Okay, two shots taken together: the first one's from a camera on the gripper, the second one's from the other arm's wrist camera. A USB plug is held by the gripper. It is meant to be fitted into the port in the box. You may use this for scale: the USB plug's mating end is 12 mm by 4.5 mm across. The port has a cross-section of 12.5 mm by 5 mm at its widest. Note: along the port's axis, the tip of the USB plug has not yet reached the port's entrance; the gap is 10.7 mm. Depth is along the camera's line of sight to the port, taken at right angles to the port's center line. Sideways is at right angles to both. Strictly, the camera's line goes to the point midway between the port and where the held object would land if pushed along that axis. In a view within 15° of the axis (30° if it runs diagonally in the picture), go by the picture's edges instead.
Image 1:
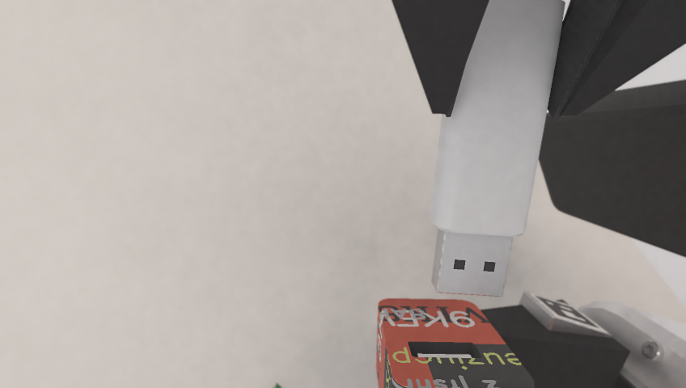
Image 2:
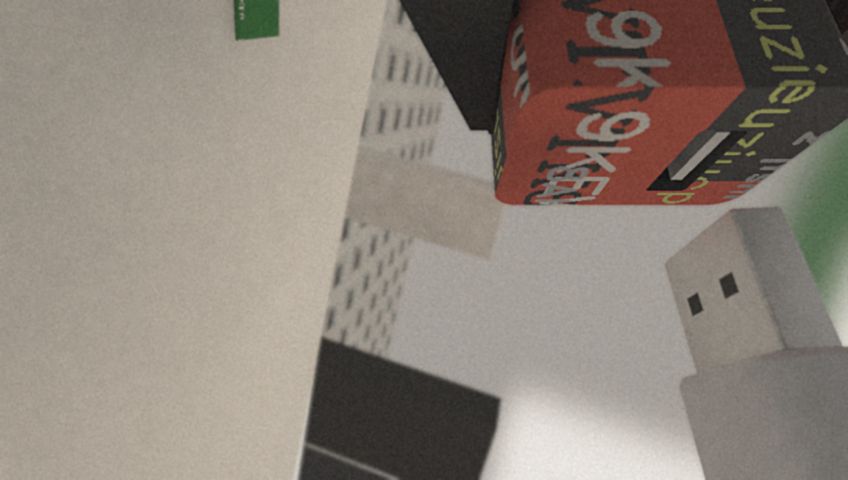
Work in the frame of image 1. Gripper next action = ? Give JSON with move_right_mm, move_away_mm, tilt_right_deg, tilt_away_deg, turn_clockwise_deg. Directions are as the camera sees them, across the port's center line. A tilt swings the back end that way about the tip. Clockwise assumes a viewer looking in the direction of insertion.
{"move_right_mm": -3.1, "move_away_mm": -3.5, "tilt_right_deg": -4, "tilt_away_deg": 2, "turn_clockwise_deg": 0}
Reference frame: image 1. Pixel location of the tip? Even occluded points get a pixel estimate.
(465, 289)
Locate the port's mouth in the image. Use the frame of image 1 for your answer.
(443, 349)
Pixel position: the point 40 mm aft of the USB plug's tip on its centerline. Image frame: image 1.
(500, 62)
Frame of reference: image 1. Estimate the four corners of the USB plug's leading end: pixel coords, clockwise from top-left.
(430, 282), (493, 286), (503, 297), (436, 293)
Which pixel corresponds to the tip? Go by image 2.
(715, 237)
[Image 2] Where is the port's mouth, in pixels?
(691, 164)
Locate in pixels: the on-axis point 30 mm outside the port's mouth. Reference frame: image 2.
(768, 459)
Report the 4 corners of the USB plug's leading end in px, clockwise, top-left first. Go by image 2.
(662, 262), (729, 207), (782, 204), (703, 260)
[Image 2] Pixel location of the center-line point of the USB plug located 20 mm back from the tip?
(799, 472)
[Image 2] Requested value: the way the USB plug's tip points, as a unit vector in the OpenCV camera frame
[-0.05, -0.90, 0.43]
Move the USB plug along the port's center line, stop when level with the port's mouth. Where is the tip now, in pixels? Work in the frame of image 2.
(690, 143)
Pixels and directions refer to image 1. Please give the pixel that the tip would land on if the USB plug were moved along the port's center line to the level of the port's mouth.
(461, 342)
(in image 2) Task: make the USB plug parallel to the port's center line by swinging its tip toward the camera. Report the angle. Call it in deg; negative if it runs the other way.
0.9
